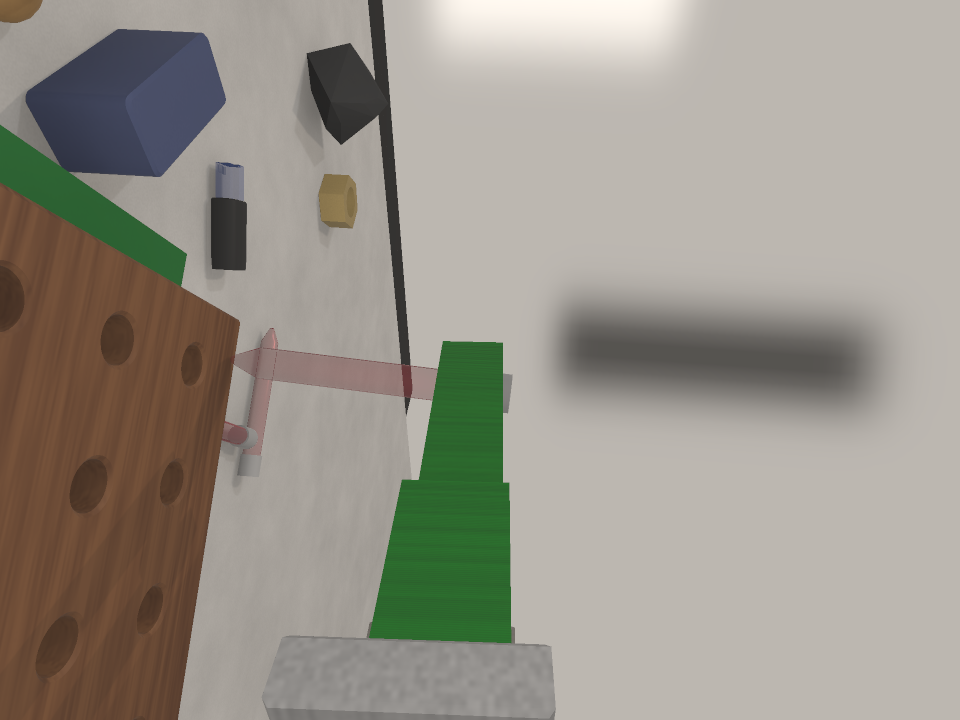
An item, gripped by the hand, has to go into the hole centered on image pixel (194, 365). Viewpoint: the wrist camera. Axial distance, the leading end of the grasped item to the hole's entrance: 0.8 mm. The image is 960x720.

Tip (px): [232, 359]
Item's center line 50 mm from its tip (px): [407, 381]
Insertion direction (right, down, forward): [-1.00, -0.07, 0.05]
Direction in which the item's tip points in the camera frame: [-0.99, -0.12, 0.07]
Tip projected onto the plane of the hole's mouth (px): [229, 359]
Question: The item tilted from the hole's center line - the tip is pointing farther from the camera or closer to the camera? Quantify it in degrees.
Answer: Farther, 1.2°
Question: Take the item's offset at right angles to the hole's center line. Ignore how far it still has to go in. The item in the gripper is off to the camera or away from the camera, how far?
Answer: Away from the camera, 18.2 mm.
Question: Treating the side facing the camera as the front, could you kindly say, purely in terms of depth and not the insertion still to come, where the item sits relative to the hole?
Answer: Behind it
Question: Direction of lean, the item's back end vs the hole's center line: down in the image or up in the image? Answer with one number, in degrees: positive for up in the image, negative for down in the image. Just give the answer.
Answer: -2.9
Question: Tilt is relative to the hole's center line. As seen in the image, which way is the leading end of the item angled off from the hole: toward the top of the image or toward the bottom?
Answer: top
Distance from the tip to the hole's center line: 18.4 mm
